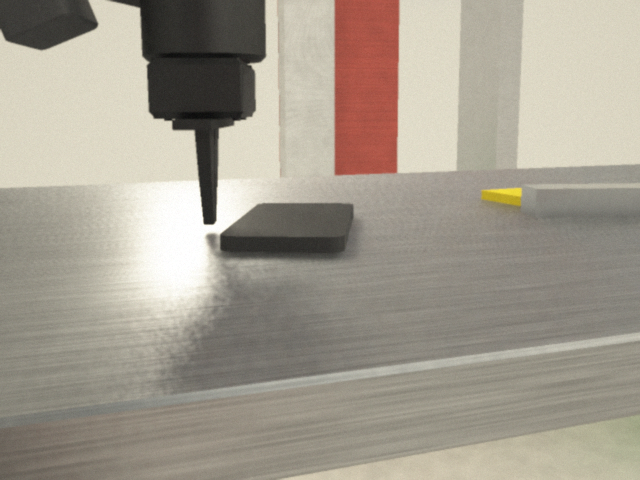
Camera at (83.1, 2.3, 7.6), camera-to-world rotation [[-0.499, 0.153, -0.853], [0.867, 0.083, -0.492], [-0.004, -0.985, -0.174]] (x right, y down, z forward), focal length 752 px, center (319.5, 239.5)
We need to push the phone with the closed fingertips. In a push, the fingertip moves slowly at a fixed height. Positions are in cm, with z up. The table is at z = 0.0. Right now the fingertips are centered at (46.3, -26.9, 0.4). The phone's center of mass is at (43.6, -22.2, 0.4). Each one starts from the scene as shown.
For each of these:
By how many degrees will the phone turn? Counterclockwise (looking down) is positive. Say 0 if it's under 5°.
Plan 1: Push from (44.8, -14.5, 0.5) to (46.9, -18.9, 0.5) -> -13
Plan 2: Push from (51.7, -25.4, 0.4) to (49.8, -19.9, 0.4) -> 18
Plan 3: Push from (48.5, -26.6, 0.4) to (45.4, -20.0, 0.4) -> 30
